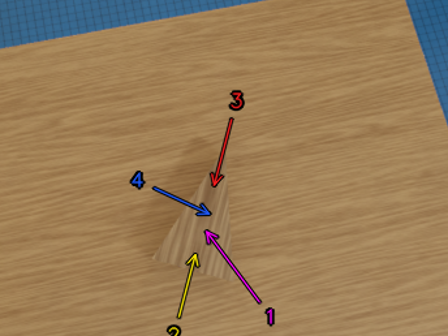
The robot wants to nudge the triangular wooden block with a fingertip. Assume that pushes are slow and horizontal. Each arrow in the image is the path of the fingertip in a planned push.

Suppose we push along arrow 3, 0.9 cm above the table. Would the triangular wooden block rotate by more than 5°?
No
